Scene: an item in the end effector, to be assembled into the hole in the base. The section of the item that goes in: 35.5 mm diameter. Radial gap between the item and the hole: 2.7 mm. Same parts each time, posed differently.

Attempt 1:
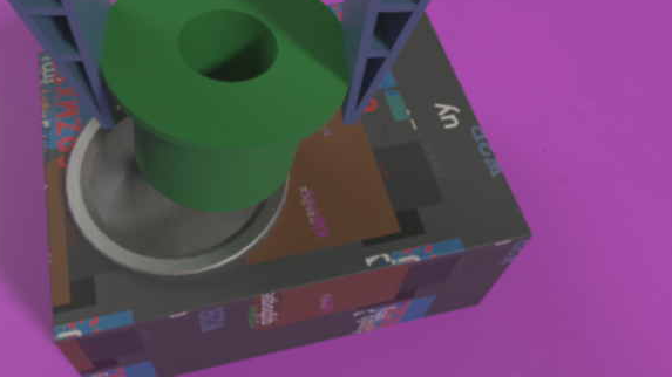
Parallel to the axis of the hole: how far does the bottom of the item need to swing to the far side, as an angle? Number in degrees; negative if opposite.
4
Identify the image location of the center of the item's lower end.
(215, 142)
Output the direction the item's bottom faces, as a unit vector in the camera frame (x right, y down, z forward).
[-0.13, 0.65, 0.75]
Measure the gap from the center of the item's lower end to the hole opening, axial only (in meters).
0.0101 m

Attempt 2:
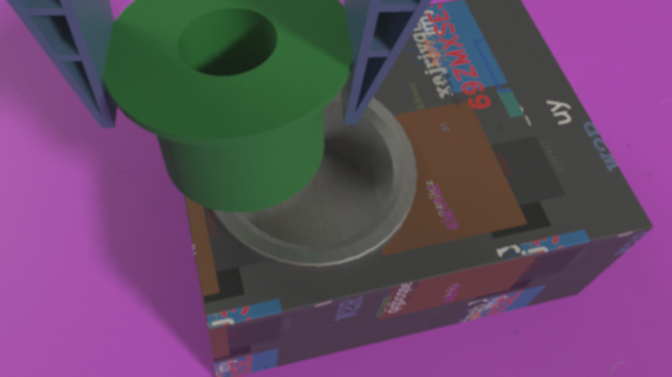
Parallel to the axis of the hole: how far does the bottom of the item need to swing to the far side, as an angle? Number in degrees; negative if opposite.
8
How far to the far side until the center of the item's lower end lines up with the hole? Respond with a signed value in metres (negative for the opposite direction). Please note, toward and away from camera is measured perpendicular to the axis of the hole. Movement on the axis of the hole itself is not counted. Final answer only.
0.0047
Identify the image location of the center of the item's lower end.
(243, 144)
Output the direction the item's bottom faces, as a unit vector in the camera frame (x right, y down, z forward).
[0.07, 0.69, 0.72]
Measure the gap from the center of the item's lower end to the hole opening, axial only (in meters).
0.0148 m

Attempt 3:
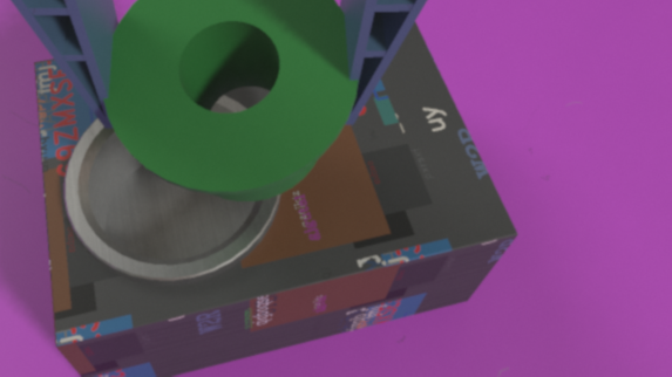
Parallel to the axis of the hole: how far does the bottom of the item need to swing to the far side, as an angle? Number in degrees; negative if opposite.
-10
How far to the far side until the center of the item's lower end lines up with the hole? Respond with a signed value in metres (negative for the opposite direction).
-0.0024
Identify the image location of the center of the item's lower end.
(248, 124)
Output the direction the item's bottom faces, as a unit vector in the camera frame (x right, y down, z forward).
[0.09, 0.40, 0.91]
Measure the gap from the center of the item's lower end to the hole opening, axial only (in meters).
0.0147 m

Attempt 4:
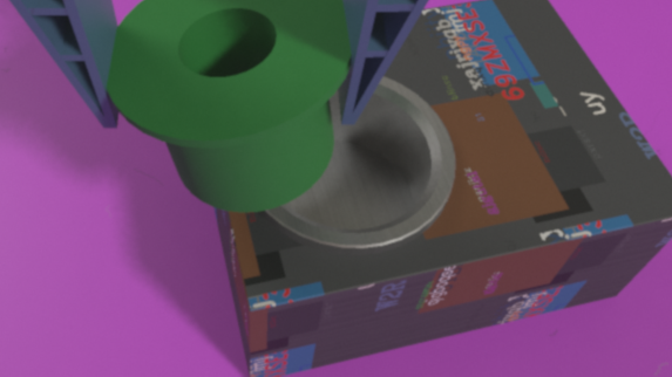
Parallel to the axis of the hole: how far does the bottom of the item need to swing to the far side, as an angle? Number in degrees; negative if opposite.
3
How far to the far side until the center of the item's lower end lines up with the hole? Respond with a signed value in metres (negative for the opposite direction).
0.0092
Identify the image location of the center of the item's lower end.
(253, 143)
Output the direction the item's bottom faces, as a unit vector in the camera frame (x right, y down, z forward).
[0.15, 0.68, 0.72]
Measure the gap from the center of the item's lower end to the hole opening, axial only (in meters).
0.0117 m

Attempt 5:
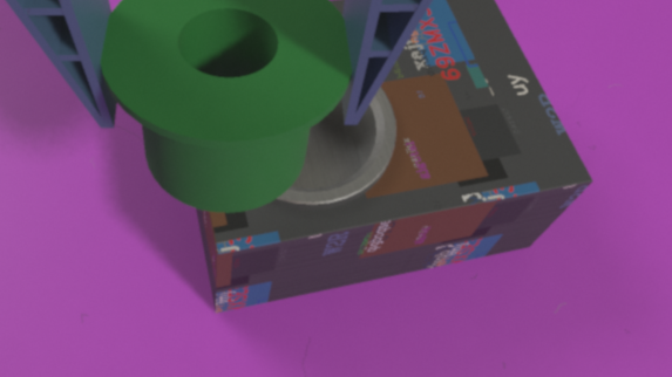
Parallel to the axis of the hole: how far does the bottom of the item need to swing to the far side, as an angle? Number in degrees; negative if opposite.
8
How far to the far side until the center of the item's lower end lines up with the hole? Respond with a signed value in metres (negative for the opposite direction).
0.0290
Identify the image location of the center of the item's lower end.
(226, 144)
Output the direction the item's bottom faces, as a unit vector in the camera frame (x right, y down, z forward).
[-0.06, 0.68, 0.73]
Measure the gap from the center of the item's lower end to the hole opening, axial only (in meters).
0.0307 m

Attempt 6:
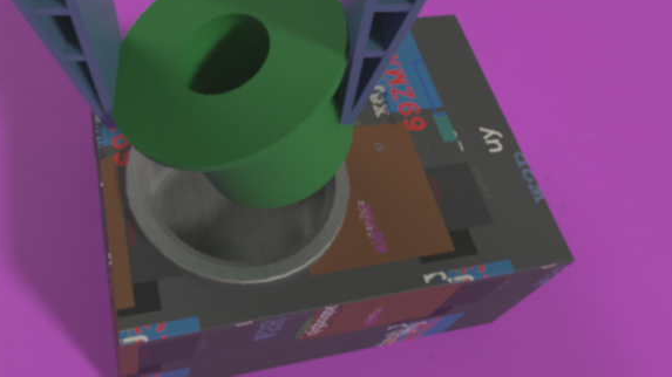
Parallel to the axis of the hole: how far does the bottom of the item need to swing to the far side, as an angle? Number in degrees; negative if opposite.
-8
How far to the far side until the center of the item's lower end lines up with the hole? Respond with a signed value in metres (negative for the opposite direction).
-0.0058
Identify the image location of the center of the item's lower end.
(275, 134)
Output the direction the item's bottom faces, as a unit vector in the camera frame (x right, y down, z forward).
[0.32, 0.55, 0.77]
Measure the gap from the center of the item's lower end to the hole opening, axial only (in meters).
0.0108 m

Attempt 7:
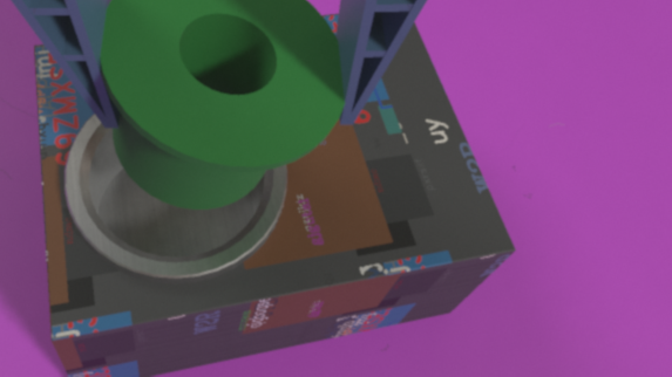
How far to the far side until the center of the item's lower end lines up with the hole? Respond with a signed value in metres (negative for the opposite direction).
-0.0022
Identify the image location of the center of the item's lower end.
(193, 135)
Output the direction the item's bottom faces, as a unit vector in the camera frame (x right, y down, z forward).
[-0.29, 0.56, 0.78]
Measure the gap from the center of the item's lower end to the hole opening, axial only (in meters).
0.0121 m
